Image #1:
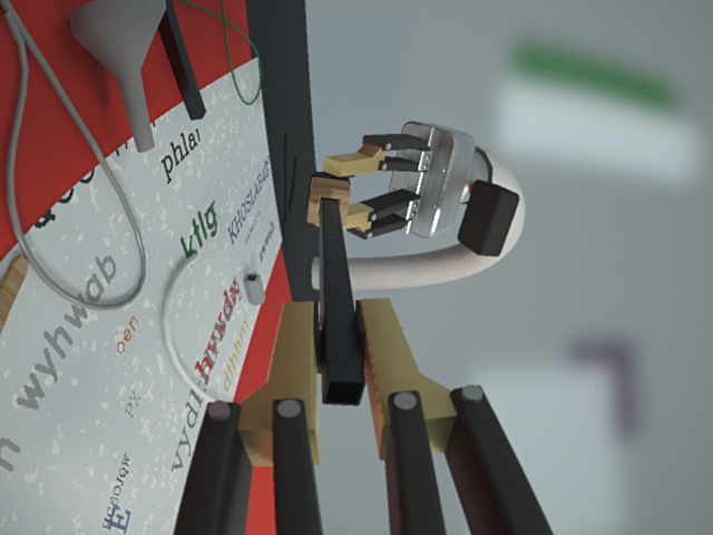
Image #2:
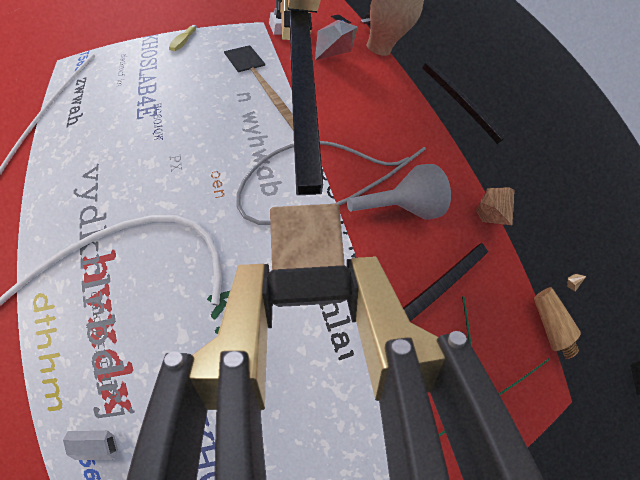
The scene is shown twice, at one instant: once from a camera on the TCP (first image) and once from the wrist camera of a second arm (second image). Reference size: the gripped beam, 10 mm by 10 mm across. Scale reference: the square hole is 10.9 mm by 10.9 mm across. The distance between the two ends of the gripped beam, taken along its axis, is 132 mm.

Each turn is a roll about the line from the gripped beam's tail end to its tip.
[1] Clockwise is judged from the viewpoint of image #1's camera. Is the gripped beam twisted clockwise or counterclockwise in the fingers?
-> clockwise
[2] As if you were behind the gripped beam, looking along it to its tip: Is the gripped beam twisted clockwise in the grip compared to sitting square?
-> yes
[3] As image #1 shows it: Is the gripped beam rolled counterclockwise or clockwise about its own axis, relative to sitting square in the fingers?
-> clockwise
